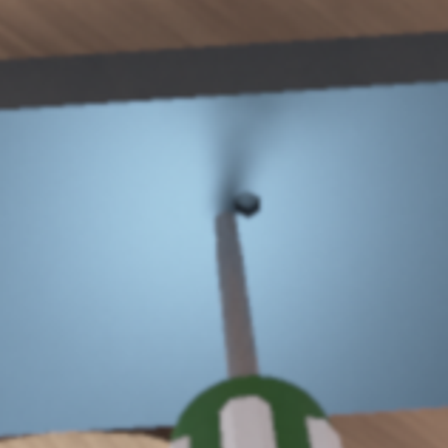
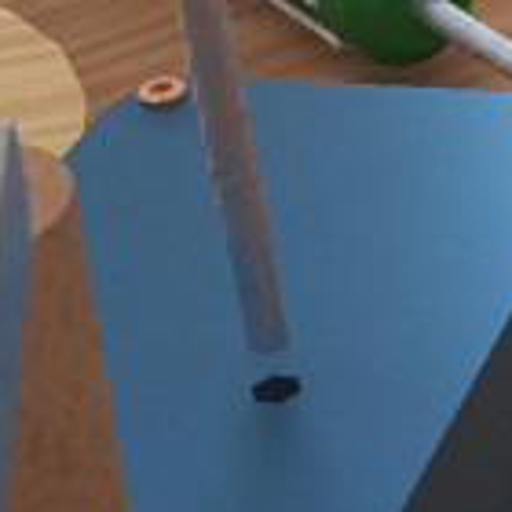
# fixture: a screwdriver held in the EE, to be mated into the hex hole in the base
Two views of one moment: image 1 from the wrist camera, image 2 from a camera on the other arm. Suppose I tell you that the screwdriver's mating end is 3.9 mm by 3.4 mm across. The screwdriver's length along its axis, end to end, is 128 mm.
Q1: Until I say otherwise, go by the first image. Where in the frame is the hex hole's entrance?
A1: [247, 204]

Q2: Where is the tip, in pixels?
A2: [225, 222]

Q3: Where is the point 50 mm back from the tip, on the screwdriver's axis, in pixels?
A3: [243, 370]

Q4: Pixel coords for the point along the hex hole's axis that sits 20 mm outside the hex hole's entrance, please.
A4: [249, 255]

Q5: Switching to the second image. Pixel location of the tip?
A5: [268, 344]

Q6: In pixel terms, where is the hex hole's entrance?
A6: [276, 389]

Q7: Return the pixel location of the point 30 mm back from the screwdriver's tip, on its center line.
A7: [207, 31]

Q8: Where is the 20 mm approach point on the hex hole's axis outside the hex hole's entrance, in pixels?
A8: [240, 179]

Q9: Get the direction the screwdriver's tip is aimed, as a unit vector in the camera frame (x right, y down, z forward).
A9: [0.11, 0.86, 0.50]

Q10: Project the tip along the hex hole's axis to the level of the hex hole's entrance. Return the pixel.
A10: [272, 364]

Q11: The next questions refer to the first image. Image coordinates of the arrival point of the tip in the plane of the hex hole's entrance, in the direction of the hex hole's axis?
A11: [225, 217]

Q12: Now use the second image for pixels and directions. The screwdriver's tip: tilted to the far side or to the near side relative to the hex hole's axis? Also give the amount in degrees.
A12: Far side, 2°

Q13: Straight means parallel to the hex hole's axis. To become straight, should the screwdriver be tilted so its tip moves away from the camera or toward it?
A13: It should be tilted so its tip moves toward the camera.

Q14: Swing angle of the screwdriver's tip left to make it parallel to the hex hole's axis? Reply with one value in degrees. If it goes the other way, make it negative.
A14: 1

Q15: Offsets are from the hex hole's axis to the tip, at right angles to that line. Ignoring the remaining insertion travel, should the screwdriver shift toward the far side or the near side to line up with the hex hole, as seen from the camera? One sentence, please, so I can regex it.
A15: It should shift toward the near side.

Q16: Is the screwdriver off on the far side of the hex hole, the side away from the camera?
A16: Yes

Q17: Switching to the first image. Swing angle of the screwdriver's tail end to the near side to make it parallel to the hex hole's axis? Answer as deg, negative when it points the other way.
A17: 0
